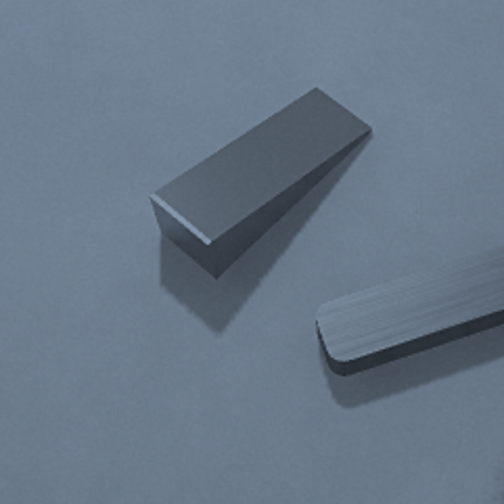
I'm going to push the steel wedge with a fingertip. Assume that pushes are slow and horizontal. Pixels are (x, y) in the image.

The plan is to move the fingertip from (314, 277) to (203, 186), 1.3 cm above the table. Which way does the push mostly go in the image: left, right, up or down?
left

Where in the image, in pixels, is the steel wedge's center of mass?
(245, 188)

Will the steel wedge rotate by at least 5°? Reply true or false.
true
